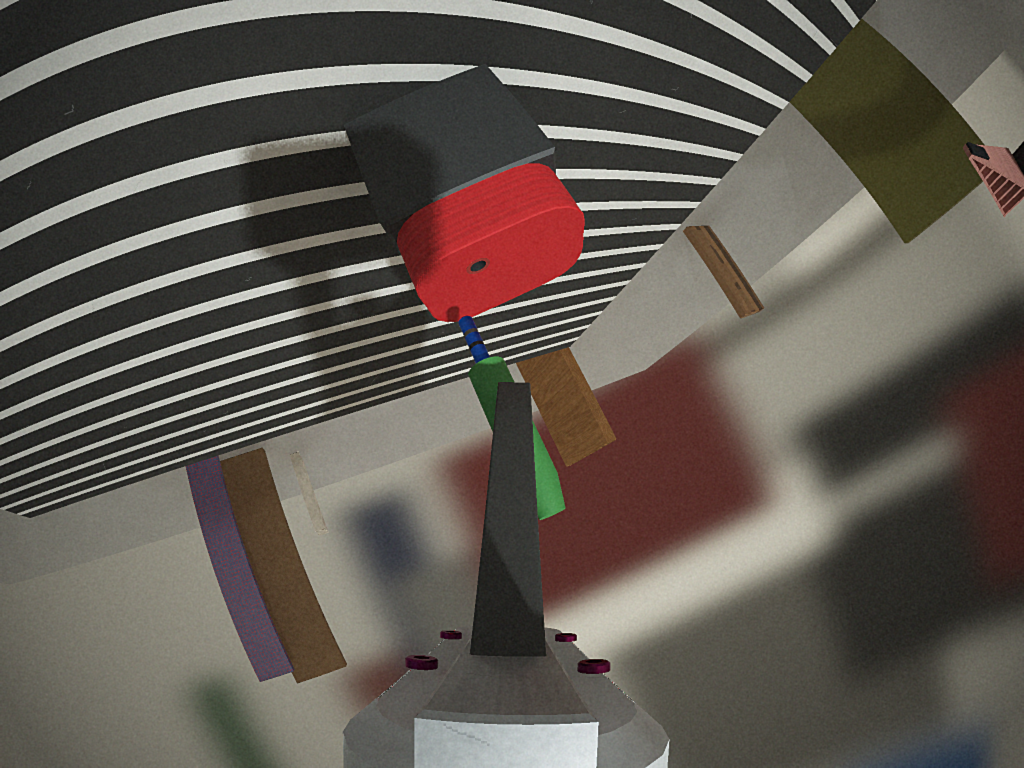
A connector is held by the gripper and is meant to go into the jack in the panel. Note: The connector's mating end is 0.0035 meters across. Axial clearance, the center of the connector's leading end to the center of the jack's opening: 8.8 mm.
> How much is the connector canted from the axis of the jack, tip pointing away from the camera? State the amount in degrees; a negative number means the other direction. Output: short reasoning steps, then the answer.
Tip at [464, 319]
30 mm back along its center line: [515, 432]
If it were straight, that would be at [519, 435]
The difference has a component of 3.2 px nearer to the camera
At about 0.74 px/mm, that's 3.2 / 0.74 = 4.3 mm
Its back end leans asin(4.3 / 30) = 8° that way, so its tip points further from the camera
So: 8

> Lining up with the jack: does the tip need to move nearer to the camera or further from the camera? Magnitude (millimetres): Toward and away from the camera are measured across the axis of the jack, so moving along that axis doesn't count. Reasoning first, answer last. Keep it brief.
Tip at [464, 319], jack at [478, 266]
Gap along the axis ≈ 8.8 mm
Pushed straight in, it lands at [450, 289]
Its miss has a component of 9.0 px further from the camera
Scale that way ≈ 2.09 px/mm
Offset = 9.0 / 2.09 = 4.3 mm
So: 4.3 mm nearer

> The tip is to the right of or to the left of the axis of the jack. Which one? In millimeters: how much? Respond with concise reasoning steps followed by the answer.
Tip at [464, 319], jack at [478, 266]
Gap along the axis ≈ 8.8 mm
Pushed straight in, it lands at [450, 289]
Its miss has a component of 34.8 px to the left
Scale that way ≈ 4.23 px/mm
Offset = 34.8 / 4.23 = 8.2 mm
So: 8.2 mm left

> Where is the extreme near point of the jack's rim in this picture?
[476, 261]

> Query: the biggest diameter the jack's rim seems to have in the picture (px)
17

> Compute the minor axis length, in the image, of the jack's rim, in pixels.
9

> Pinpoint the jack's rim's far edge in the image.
[479, 270]

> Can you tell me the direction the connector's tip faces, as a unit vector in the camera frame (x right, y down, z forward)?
[-0.39, -0.83, 0.39]
